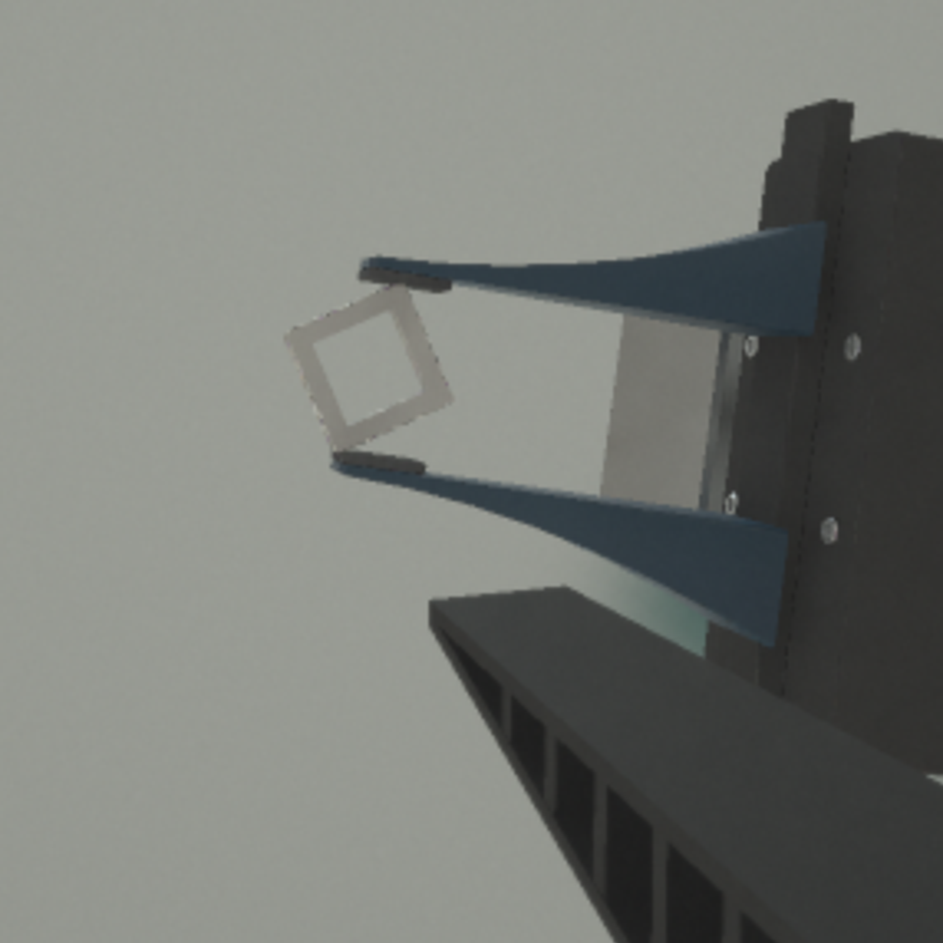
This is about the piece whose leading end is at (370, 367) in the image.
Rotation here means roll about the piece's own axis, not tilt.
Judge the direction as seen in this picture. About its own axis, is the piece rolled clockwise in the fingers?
no
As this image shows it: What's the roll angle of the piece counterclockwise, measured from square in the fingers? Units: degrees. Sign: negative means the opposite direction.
+32.0
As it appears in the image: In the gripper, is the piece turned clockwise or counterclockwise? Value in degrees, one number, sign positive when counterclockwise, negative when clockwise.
+32.0
